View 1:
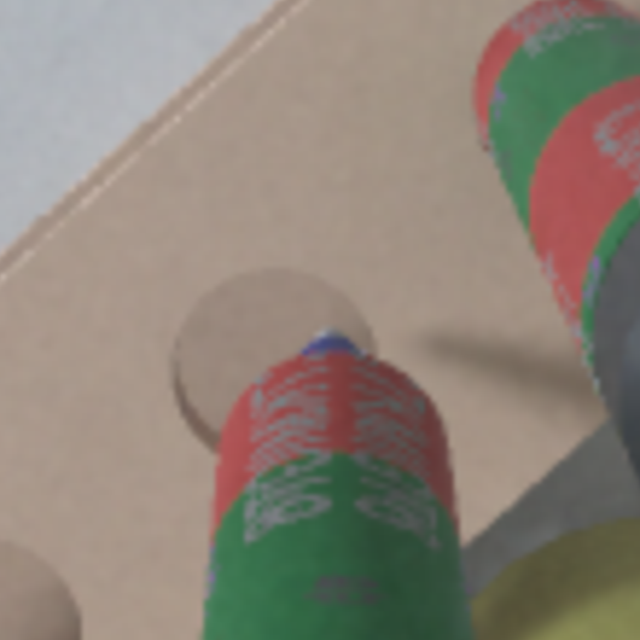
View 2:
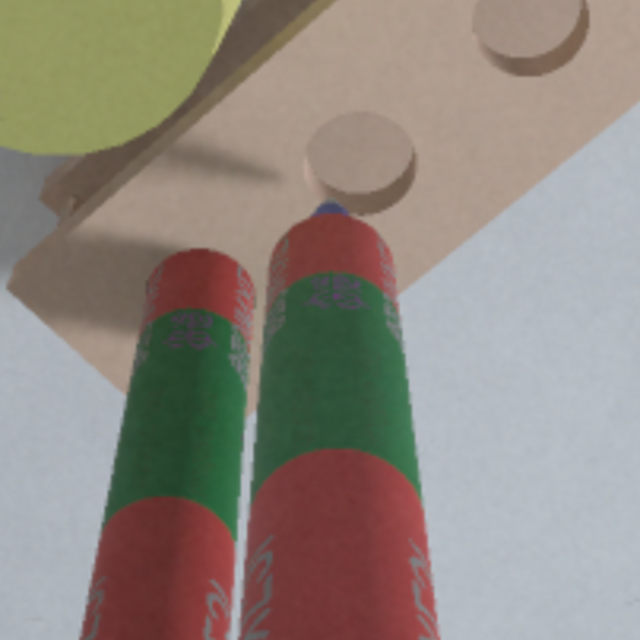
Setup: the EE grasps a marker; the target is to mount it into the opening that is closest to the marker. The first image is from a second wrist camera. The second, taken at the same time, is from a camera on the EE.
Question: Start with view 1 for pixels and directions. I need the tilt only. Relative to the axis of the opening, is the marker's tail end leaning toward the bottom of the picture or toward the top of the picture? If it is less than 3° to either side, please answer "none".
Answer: Down
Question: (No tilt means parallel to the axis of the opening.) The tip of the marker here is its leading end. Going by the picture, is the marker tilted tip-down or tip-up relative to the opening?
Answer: tip-up
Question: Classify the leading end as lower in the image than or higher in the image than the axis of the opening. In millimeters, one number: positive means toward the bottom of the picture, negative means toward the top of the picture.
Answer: -3.4
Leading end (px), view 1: (331, 336)
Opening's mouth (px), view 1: (275, 370)
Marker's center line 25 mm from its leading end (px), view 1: (333, 453)
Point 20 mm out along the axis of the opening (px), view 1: (271, 427)
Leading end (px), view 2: (329, 202)
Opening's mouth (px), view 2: (360, 164)
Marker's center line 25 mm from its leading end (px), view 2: (331, 269)
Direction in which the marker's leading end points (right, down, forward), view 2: [-0.01, -0.25, 0.97]
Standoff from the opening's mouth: 4.7 mm
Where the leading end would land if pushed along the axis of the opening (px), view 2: (329, 187)
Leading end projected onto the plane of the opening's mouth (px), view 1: (331, 325)
